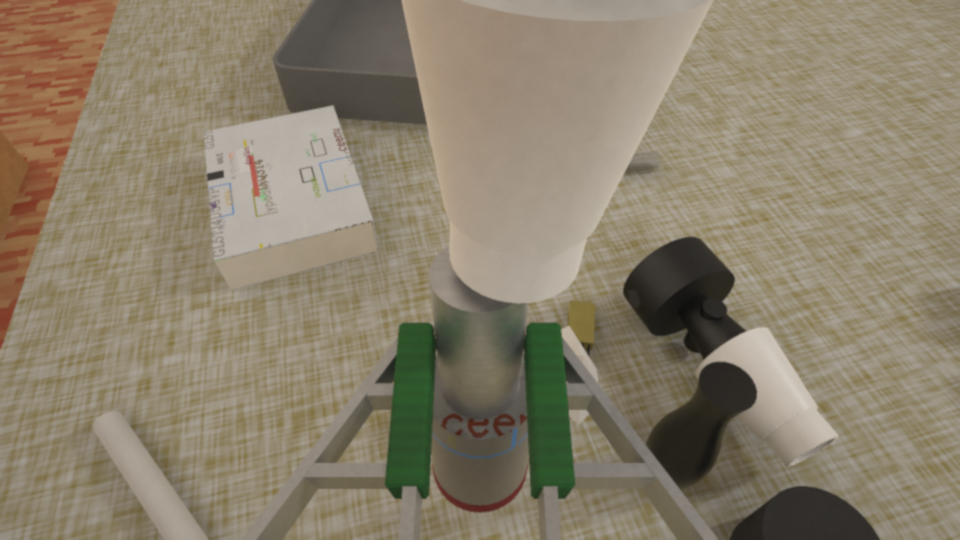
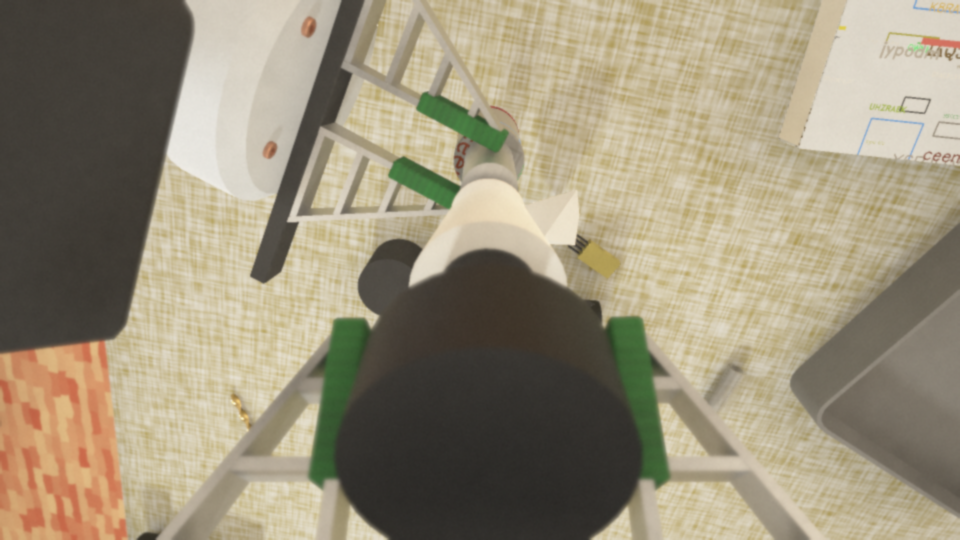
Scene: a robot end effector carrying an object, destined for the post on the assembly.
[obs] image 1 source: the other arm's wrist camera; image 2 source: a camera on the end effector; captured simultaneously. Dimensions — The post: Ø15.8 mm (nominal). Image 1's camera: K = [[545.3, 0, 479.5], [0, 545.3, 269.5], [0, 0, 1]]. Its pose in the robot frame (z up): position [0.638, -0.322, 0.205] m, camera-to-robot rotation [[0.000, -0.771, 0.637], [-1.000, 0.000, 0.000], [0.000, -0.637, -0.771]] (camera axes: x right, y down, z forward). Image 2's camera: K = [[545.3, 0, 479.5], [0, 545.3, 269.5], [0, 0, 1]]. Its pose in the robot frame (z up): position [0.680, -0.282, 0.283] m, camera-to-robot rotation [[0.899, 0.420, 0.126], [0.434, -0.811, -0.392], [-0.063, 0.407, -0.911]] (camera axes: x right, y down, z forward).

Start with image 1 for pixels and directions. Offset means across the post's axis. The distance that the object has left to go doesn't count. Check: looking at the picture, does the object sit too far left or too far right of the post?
Too far right
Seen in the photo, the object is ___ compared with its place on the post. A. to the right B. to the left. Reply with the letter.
A
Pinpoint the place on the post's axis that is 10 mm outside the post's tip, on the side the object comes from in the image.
(480, 224)
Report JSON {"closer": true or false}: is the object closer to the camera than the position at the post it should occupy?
{"closer": false}
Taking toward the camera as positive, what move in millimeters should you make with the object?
2.4 mm
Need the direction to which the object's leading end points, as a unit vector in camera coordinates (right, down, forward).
[-0.05, 0.70, 0.72]
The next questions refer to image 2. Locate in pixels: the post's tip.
(489, 191)
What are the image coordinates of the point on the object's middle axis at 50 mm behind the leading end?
(488, 314)
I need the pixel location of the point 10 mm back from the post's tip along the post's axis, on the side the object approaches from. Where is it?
(489, 203)
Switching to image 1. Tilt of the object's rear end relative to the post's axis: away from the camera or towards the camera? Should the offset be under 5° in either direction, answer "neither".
neither
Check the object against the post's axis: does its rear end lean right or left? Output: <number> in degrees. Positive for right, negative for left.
3
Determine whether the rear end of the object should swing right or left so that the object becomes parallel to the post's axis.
left
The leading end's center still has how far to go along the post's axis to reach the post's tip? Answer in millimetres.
1.6 mm
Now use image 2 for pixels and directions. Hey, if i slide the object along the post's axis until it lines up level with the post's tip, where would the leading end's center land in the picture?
(488, 211)
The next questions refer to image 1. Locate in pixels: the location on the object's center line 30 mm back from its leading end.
(539, 71)
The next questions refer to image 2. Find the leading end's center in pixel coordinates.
(488, 213)
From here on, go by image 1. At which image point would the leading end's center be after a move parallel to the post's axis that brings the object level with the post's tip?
(513, 262)
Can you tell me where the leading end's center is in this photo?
(514, 255)
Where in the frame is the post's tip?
(480, 272)
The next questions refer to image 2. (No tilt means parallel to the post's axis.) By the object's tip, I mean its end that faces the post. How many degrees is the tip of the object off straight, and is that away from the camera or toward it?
3°, toward the camera
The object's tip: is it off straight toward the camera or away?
Toward, by 3°.
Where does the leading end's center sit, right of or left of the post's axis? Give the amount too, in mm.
left, 0.5 mm
